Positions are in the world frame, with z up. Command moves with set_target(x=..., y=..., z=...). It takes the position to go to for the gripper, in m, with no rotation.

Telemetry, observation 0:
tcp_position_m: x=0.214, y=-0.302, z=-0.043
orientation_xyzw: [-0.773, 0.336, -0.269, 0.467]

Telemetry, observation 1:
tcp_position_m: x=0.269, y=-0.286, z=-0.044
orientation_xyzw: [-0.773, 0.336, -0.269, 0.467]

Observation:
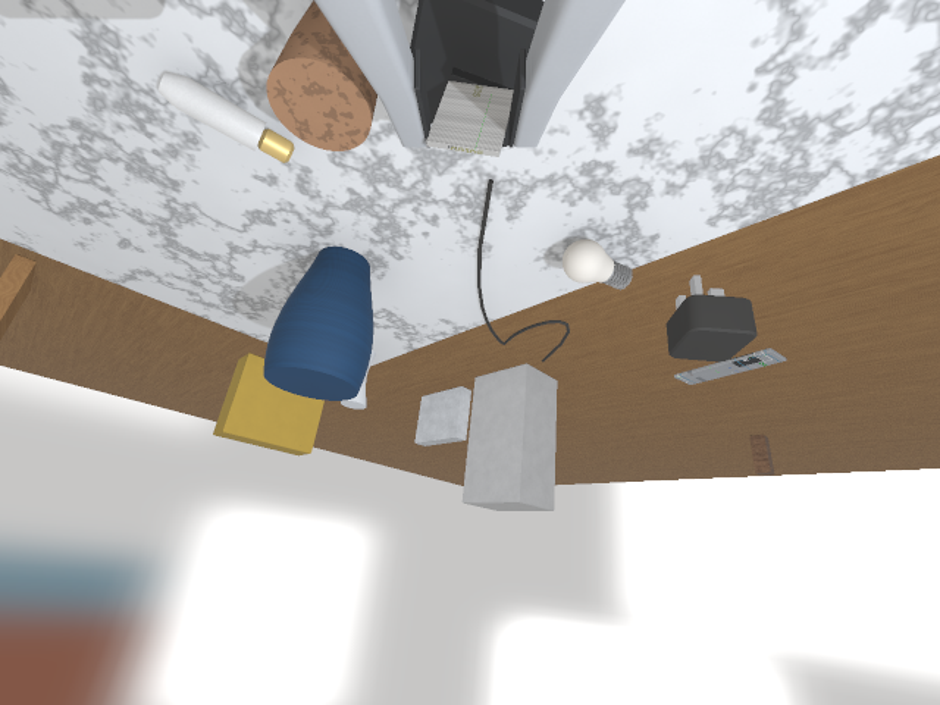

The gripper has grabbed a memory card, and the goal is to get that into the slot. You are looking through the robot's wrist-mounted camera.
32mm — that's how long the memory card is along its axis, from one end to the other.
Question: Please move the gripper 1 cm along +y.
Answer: set_target(x=0.269, y=-0.276, z=-0.044)

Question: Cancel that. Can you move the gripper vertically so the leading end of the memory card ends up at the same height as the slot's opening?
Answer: set_target(x=0.269, y=-0.286, z=-0.047)
